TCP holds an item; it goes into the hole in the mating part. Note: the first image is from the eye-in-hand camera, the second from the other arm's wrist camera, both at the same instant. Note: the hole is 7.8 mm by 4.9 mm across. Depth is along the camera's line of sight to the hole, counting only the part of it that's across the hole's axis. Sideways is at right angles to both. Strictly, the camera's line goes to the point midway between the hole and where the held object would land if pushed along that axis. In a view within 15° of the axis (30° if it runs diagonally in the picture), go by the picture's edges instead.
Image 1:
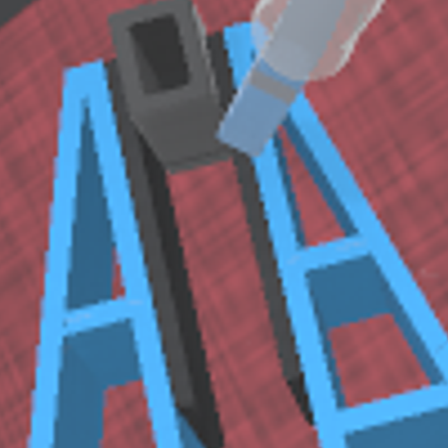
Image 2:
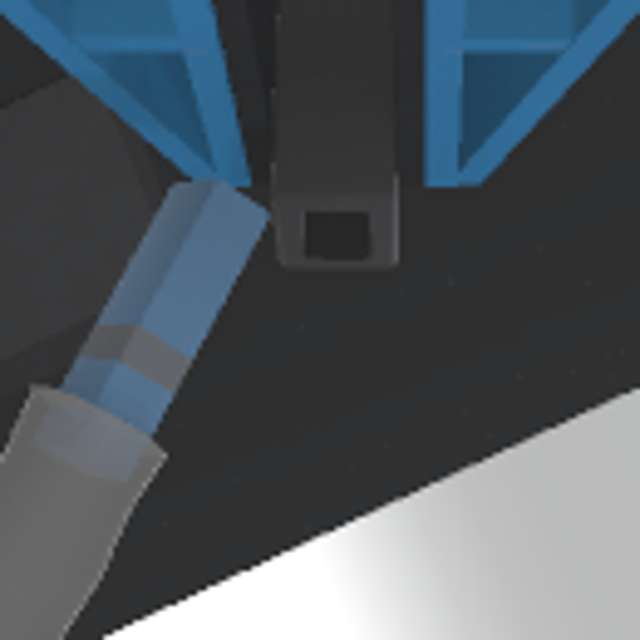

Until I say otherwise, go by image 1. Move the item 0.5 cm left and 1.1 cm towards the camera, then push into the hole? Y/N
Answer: No. That move goes the wrong way. Tilt the item's tail end 27° left, pivoting on its tip. Roll it 36° counterclockwise, as seen from its tail end. Shift the item 0.5 cm left and 1.1 cm away from the camera. Then push it straight in.
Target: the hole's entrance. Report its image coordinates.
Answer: [159, 54]
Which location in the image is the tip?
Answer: [249, 120]
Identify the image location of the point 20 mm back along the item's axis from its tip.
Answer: [312, 16]
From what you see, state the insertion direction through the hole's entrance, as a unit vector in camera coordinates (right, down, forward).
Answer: [0.02, 0.27, 0.96]
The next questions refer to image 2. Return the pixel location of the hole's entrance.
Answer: [335, 236]
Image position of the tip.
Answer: [222, 198]
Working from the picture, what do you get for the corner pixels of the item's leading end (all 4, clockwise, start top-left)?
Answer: [172, 182], [218, 177], [273, 214], [225, 217]
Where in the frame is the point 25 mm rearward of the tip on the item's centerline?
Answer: [41, 528]
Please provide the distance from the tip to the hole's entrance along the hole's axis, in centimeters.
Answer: 0.2 cm
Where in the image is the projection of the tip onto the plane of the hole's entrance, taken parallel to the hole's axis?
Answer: [223, 172]
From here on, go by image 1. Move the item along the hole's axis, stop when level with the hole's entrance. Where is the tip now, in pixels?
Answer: [252, 126]
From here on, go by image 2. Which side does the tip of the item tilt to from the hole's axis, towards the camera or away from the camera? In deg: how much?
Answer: Towards, 10°
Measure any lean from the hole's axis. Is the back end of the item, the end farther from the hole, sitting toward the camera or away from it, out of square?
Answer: Away from it
